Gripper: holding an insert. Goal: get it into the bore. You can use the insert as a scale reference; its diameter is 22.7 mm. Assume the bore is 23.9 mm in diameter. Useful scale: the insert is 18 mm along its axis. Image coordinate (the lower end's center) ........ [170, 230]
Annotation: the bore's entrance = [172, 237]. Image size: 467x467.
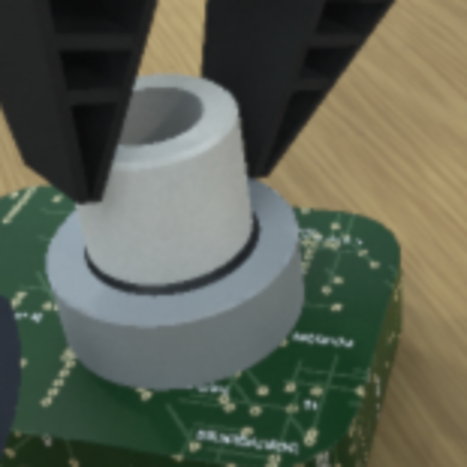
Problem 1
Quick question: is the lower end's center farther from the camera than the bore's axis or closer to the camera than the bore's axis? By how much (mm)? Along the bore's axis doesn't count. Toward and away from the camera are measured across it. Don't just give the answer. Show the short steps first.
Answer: Lower end at [170, 230], bore at [172, 237]
Gap along the axis ≈ 0.1 mm
Pushed straight in, it lands at [170, 231]
Its miss has a component of 6.8 px farther from the camera
Scale that way ≈ 4.37 px/mm
Offset = 6.8 / 4.37 = 1.6 mm
Final answer: 1.6 mm farther
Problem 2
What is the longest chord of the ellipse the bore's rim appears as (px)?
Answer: 177
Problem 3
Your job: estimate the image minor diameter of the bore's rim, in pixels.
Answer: 105
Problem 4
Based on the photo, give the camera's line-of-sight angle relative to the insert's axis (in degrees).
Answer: 54
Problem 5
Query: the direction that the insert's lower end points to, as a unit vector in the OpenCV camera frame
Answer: [0.06, 0.82, 0.57]
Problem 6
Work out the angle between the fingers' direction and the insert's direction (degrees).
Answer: 22
